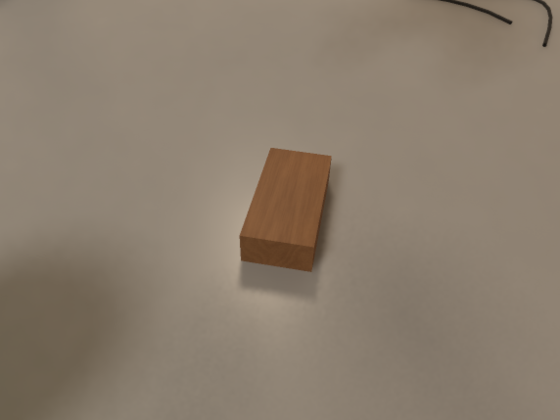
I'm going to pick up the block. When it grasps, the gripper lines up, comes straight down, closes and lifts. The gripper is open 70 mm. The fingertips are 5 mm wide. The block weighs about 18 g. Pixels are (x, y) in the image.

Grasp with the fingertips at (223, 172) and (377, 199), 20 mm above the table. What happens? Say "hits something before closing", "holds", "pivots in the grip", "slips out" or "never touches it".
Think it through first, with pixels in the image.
Way in: clear.
Between the pads: nothing. They close 4 mm short of it.
Answer: never touches it
